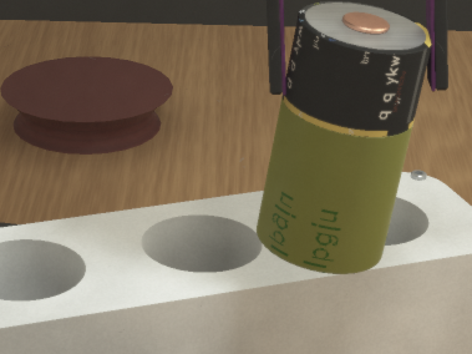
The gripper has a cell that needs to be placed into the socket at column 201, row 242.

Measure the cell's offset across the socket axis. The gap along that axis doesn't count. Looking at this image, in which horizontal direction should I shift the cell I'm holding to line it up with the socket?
To the left.

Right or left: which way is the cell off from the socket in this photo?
It's off to the right.

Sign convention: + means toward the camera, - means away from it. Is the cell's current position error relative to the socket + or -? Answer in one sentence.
The error is +.

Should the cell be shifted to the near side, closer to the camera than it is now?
No

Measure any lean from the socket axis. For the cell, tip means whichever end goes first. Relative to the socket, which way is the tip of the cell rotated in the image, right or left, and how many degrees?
Left, 8 degrees

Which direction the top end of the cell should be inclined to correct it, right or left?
It should be inclined to the left.

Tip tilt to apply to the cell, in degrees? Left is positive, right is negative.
-8°
